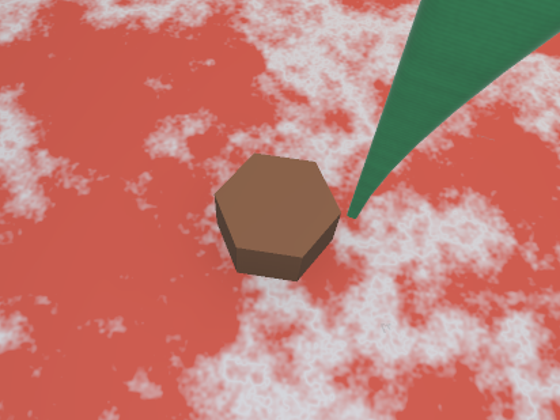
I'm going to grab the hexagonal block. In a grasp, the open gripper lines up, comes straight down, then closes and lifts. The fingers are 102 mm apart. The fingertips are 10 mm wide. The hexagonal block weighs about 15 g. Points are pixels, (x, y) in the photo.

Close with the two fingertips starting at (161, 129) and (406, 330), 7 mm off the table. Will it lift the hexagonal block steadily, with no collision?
Yes.
